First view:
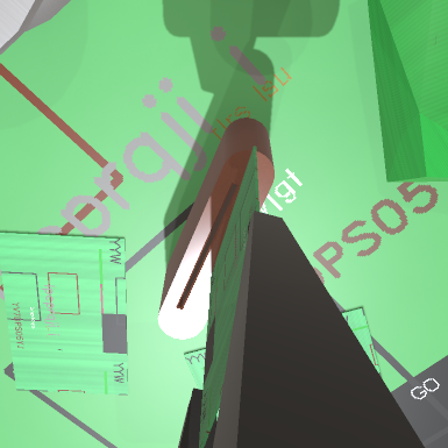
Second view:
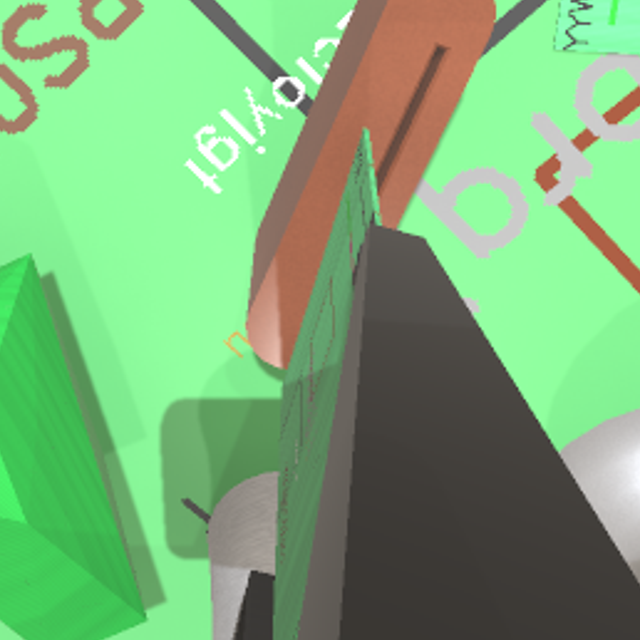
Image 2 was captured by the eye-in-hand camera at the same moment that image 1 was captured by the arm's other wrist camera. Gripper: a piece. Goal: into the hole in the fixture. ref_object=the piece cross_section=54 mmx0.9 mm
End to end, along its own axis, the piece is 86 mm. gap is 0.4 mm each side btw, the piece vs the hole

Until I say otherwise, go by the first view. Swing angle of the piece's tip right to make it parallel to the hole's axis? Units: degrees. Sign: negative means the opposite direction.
-1
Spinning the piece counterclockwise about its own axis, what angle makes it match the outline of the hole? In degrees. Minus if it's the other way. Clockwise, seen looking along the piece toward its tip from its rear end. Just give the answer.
-7
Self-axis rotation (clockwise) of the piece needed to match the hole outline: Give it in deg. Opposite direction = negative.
7
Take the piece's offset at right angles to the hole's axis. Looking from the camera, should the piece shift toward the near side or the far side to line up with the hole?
Far side
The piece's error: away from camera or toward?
Toward the camera.
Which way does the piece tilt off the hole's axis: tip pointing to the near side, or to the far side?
near side
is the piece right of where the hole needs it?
yes
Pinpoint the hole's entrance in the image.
[206, 249]
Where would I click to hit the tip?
[232, 214]
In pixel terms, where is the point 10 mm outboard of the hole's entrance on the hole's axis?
[205, 263]
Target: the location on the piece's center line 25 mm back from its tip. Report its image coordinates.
[231, 251]
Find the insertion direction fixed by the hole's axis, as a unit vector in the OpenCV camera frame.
[0.00, -0.49, 0.87]
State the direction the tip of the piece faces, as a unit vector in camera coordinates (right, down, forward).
[0.01, -0.53, 0.85]
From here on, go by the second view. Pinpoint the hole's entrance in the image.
[376, 187]
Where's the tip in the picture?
[322, 264]
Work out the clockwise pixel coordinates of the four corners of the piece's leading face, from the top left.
[361, 134], [366, 136], [288, 382], [283, 381]
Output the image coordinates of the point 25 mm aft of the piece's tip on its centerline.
[324, 325]
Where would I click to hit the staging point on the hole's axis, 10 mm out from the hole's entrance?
[378, 210]
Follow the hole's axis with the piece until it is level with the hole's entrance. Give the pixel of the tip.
[322, 260]
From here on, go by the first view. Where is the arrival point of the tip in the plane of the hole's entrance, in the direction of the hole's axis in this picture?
[232, 213]
